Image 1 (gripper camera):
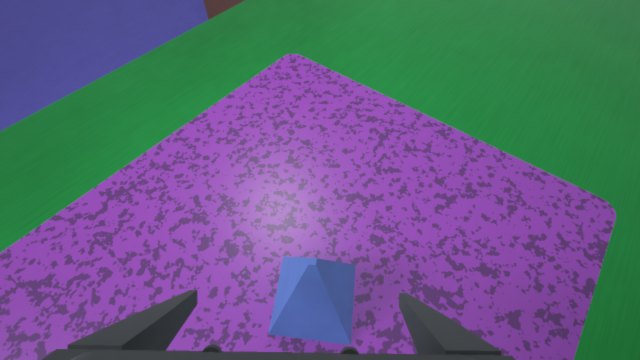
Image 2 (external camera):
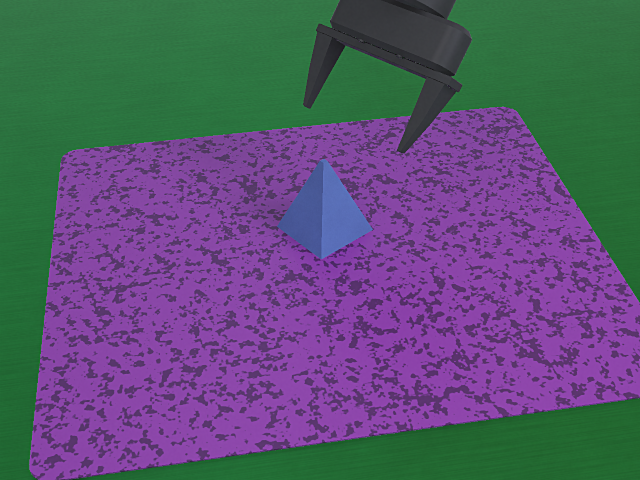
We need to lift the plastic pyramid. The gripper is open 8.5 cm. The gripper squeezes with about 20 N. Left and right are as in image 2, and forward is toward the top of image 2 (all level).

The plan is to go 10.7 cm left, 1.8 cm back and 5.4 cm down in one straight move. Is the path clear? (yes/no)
yes
